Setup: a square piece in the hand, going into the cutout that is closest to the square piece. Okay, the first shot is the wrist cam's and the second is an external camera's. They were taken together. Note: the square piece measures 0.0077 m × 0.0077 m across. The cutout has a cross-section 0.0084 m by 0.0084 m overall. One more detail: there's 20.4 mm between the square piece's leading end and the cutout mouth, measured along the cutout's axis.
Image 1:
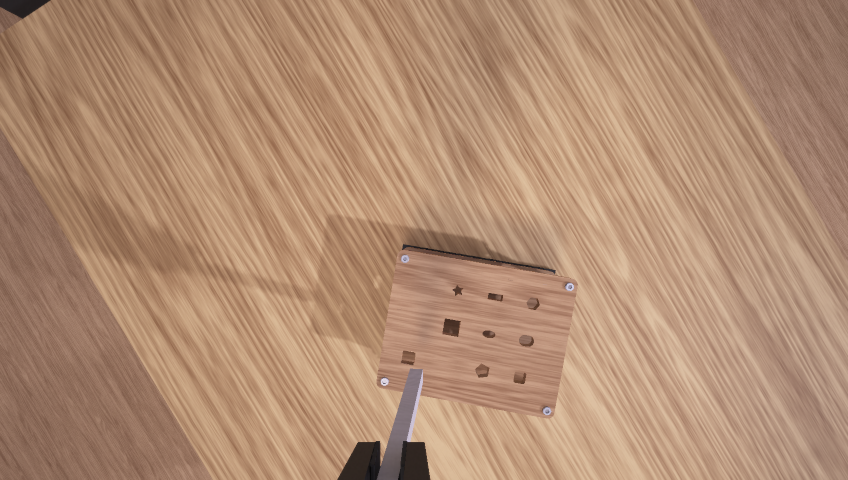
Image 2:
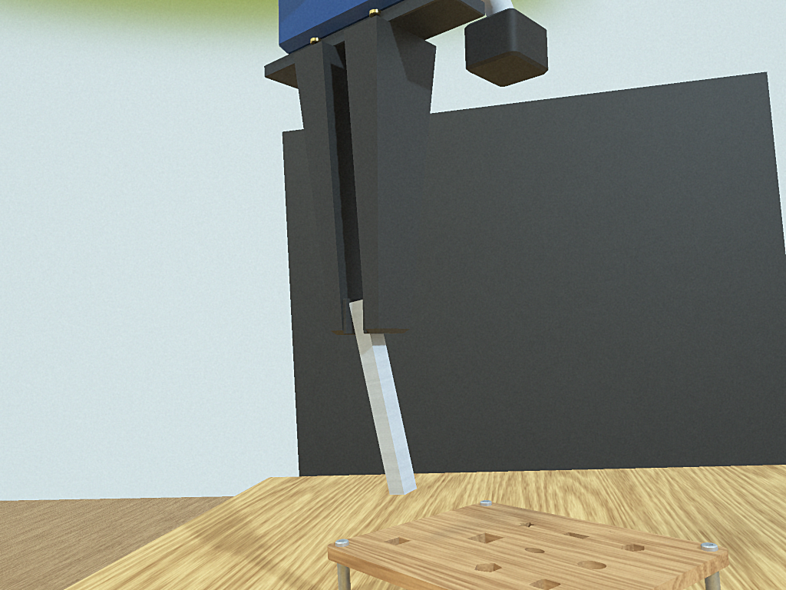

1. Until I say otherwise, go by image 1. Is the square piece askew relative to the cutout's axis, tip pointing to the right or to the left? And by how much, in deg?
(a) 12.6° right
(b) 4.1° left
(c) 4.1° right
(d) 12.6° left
c
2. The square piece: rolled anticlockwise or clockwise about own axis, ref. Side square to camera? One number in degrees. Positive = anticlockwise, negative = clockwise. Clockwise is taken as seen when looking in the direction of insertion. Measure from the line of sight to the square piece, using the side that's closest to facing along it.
+14.2
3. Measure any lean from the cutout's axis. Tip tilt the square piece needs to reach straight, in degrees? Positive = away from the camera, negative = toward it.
+7.9°
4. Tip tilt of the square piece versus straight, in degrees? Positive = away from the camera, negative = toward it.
-7.9°
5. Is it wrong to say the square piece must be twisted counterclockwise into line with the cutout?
Yes
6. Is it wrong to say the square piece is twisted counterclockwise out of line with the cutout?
No
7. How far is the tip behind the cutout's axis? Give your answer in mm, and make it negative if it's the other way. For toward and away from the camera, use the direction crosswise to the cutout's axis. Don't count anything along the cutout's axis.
+1
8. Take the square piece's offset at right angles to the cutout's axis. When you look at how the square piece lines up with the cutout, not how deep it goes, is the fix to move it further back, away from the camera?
No
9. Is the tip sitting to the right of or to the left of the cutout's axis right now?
right
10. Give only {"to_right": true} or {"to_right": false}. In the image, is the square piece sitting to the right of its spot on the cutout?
{"to_right": true}
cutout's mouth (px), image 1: (408, 357)
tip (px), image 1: (416, 374)
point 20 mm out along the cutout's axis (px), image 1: (405, 371)
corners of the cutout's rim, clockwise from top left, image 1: (402, 350), (415, 352), (413, 365), (400, 362)
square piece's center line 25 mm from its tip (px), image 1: (409, 402)
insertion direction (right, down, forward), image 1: [0.03, -0.02, 1.00]
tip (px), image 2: (403, 491)
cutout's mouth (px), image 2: (397, 540)
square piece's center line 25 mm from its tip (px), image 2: (389, 429)
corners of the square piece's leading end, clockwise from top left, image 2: (389, 494), (402, 488), (416, 488), (404, 494)
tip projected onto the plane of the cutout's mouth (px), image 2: (406, 544)
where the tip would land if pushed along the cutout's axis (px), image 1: (418, 361)
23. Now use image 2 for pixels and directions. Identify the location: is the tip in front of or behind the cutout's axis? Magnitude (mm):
6 mm in front
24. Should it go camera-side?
No.
